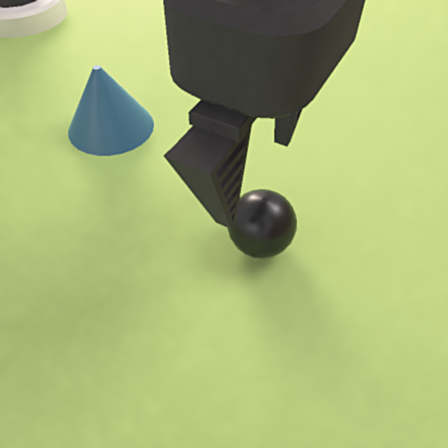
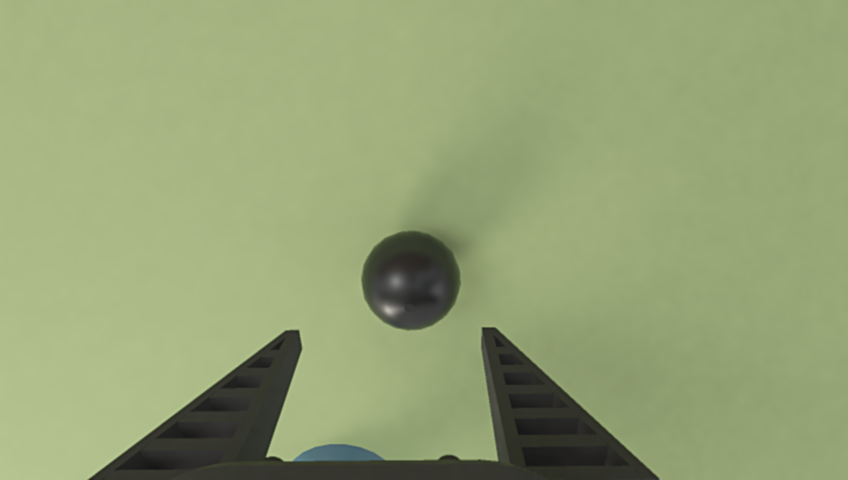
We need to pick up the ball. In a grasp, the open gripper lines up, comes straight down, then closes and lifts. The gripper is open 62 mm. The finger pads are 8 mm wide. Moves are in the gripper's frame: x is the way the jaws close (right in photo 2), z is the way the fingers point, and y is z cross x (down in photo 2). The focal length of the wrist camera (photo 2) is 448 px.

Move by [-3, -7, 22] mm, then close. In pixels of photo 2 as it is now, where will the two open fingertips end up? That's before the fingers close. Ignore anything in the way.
[303, 289] and [466, 286]

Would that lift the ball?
Yes.

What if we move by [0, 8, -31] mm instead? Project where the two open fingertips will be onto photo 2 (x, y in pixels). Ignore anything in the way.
[278, 427] and [491, 425]

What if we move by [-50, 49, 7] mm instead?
[199, 426] and [350, 425]
